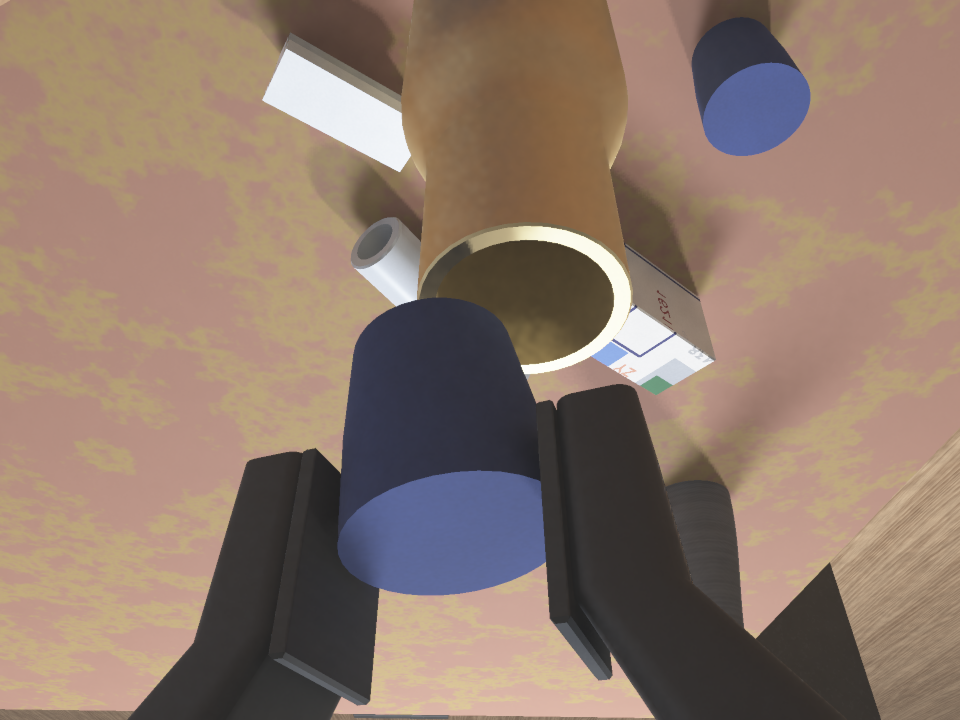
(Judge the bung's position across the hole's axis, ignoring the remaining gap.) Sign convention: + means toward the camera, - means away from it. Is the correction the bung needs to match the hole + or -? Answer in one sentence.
The correction is +.
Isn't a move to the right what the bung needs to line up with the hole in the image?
Yes
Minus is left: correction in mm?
14.5 mm
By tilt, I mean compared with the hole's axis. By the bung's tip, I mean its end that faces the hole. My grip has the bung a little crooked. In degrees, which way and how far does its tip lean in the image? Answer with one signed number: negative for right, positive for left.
8°
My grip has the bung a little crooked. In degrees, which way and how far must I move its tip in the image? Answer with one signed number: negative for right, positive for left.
-8°
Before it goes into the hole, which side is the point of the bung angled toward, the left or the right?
It's angled toward the left.
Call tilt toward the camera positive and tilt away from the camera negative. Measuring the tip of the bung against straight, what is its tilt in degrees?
-3°
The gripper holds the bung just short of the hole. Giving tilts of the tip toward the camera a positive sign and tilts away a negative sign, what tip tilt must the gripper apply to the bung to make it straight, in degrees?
+3°
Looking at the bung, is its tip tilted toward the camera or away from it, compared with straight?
away
